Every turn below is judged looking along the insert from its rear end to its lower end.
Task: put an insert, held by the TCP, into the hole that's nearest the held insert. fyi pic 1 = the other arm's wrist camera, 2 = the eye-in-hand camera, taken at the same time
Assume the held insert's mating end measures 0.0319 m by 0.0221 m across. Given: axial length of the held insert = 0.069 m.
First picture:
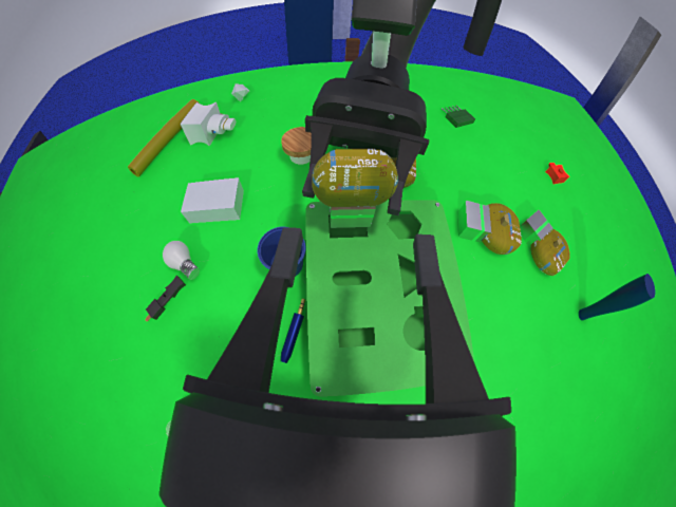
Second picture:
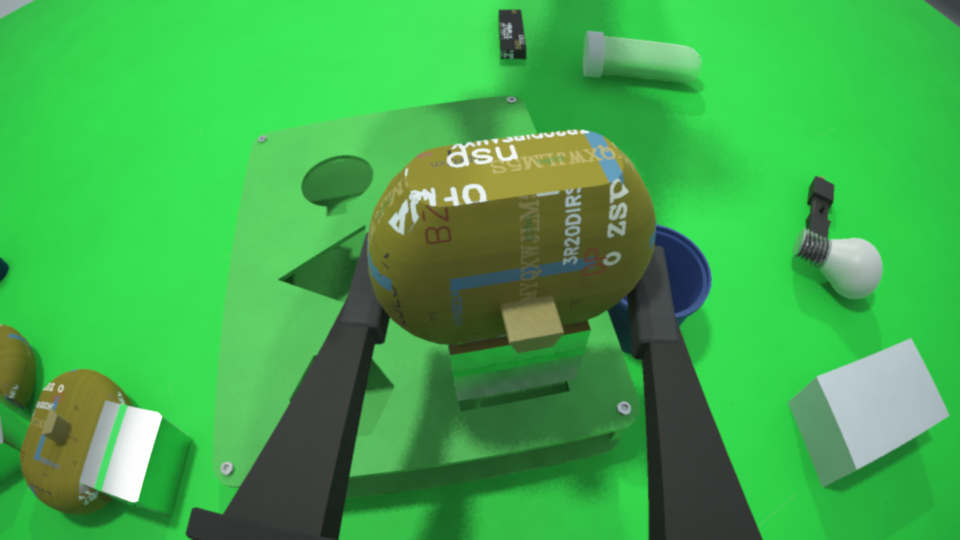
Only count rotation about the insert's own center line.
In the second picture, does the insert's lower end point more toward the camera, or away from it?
away
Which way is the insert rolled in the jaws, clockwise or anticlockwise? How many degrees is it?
anticlockwise, 15°
